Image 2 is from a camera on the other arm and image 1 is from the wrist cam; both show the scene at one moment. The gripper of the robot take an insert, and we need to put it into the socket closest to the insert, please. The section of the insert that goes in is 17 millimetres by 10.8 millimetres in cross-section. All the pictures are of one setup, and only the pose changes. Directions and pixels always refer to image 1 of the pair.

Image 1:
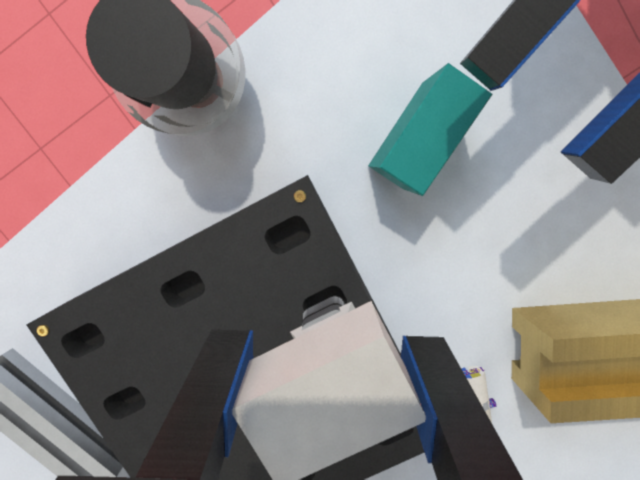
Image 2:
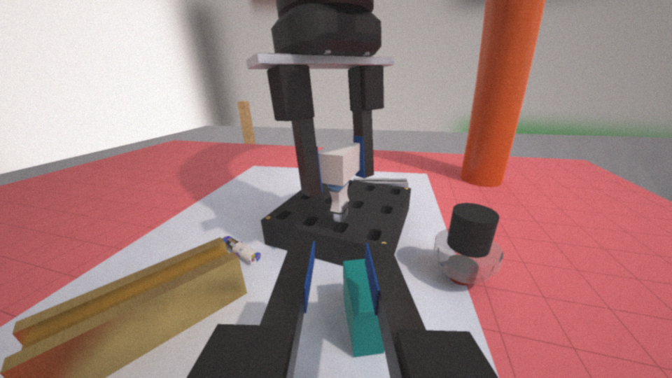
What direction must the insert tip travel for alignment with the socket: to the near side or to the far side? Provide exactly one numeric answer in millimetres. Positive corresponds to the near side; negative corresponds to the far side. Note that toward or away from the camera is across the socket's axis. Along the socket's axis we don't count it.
+0.4

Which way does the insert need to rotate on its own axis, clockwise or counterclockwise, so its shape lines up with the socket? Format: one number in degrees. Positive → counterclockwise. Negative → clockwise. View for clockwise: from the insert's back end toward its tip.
0

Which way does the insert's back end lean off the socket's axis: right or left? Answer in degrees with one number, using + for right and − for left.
0

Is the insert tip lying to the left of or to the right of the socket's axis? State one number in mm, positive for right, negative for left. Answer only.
+0.1

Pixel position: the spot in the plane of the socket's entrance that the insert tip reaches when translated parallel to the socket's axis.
(325,304)

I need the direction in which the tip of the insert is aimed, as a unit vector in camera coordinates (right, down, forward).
[0.00, -0.19, 0.98]

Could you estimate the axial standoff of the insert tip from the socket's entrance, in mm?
10.8 mm

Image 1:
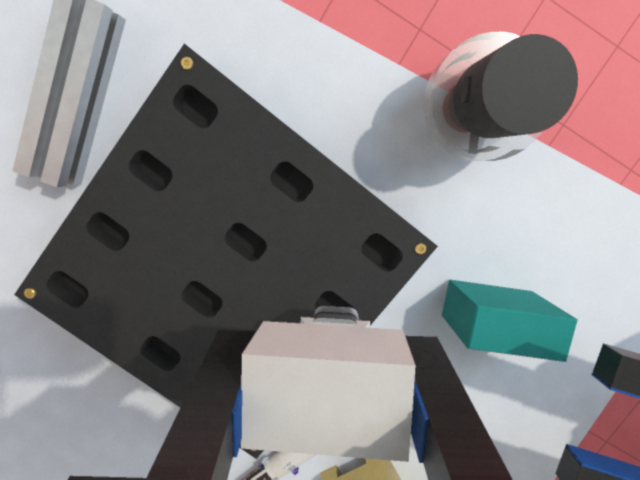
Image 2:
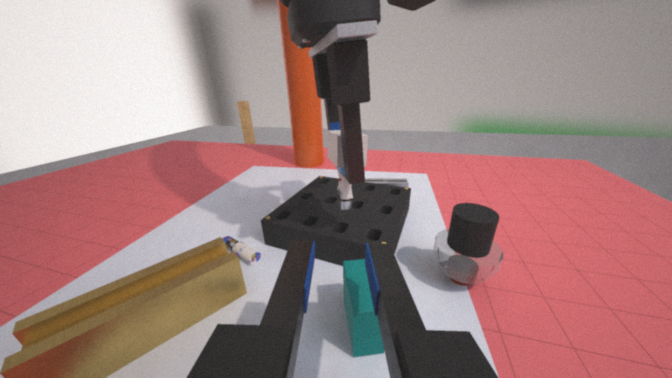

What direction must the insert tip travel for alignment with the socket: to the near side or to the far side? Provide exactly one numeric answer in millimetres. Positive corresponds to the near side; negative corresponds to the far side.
-3.8

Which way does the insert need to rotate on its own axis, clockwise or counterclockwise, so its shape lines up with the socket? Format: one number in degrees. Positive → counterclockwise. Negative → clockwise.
-36

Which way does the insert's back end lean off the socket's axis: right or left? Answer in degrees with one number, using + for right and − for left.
-4

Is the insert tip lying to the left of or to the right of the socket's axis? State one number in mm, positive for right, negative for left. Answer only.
0.0

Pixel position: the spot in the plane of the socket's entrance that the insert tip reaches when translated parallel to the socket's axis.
(334,301)

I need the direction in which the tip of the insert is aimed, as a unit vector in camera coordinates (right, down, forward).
[0.07, -0.13, 0.99]

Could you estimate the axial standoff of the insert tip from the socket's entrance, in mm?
22.0 mm

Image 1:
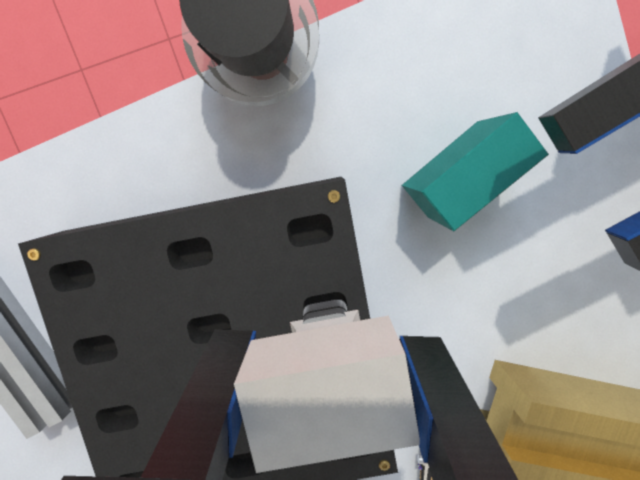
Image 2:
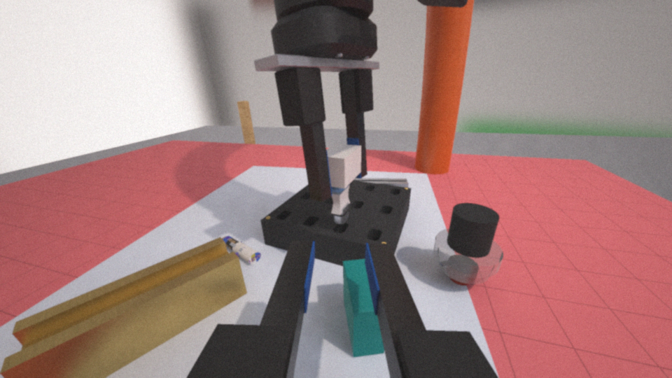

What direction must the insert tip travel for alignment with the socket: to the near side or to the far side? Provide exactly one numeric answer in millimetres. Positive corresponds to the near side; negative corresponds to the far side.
-0.3

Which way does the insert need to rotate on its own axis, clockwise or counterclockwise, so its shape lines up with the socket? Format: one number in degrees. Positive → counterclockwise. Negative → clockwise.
0

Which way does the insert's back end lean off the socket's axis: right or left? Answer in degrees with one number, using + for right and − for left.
0

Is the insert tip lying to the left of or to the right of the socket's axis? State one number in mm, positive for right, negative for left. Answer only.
0.0

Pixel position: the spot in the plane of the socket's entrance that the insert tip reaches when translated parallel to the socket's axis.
(325,306)

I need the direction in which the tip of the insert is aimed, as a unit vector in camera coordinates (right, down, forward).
[0.00, -0.18, 0.98]

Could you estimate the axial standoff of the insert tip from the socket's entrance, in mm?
8.8 mm

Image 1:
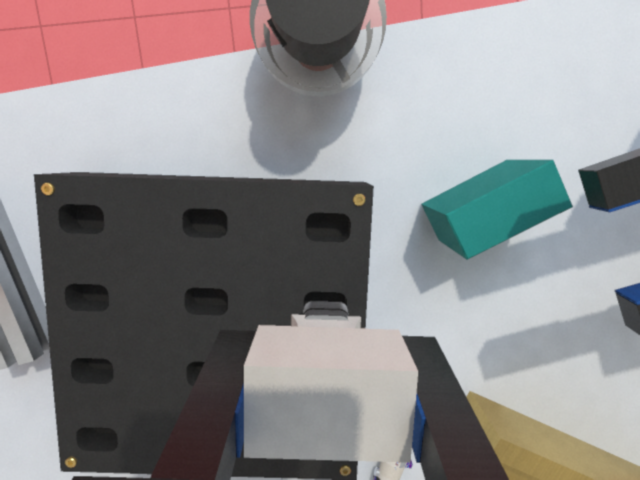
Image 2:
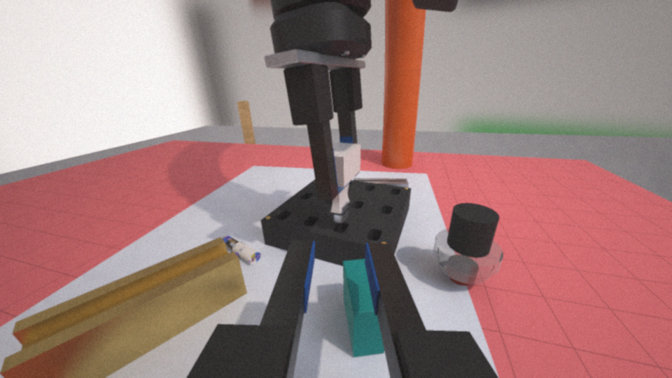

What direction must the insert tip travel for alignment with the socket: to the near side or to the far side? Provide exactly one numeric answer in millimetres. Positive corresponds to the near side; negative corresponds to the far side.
0.0

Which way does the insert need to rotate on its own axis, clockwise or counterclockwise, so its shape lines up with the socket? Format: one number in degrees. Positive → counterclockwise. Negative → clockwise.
0

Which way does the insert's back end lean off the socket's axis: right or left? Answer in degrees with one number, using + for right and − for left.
0

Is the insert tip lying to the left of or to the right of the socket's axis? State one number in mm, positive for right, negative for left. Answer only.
0.0

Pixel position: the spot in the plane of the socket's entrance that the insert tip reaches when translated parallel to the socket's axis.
(325,305)

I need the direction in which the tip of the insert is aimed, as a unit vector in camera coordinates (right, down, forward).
[0.00, -0.19, 0.98]

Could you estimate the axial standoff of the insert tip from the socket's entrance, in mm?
10.0 mm
